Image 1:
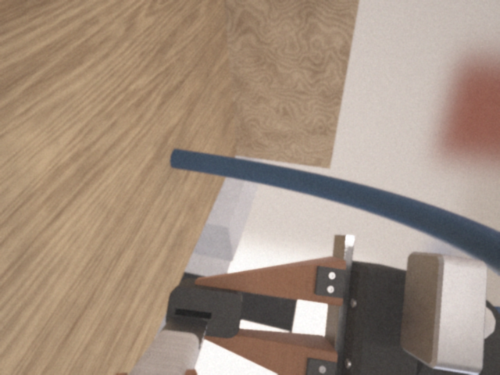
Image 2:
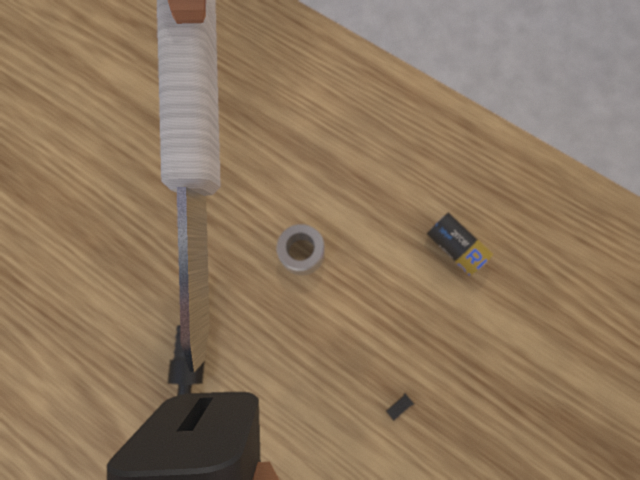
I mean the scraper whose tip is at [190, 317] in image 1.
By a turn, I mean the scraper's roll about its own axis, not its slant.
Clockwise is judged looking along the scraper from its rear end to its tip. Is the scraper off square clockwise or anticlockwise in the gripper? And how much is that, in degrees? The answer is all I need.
Clockwise, 10°
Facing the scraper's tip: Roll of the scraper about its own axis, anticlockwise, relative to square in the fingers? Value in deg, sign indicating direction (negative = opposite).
10
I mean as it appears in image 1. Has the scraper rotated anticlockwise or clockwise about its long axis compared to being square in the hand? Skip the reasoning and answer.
Clockwise
